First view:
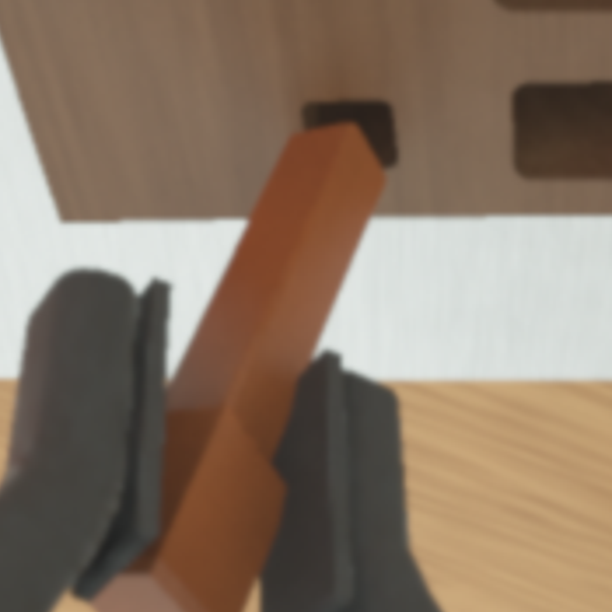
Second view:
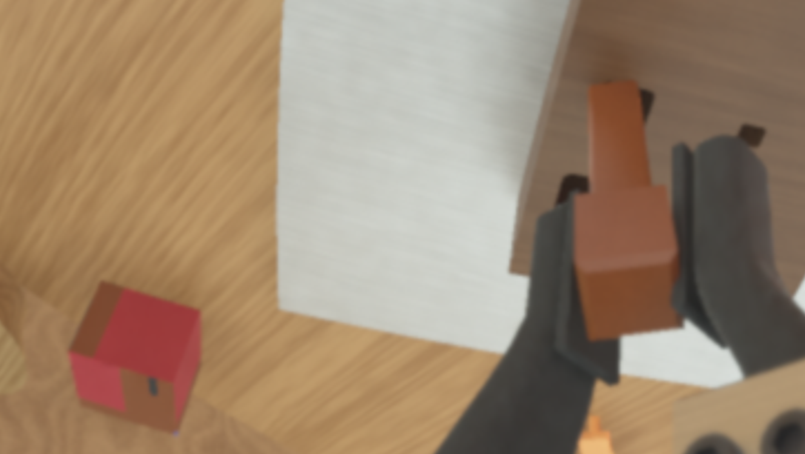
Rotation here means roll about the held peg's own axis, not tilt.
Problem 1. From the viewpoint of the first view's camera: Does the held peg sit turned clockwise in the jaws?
yes

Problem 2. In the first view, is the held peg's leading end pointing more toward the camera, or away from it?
away

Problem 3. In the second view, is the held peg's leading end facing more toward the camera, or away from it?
away
